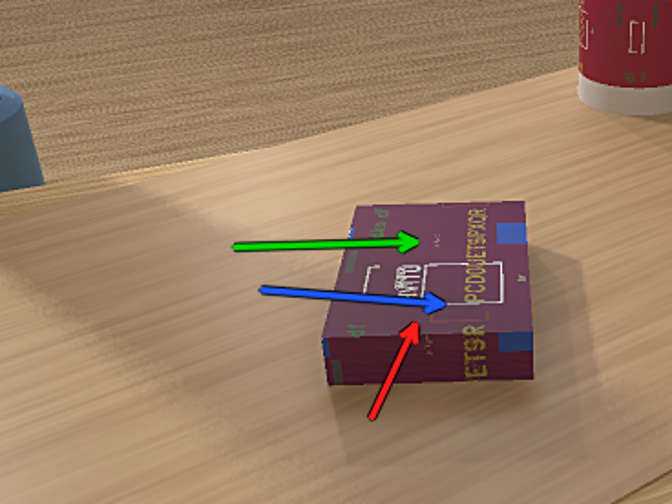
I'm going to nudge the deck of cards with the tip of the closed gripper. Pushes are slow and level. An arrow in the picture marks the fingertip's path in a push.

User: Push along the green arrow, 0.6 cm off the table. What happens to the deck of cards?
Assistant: It slides, and turns clockwise by about 25° (seen from above).
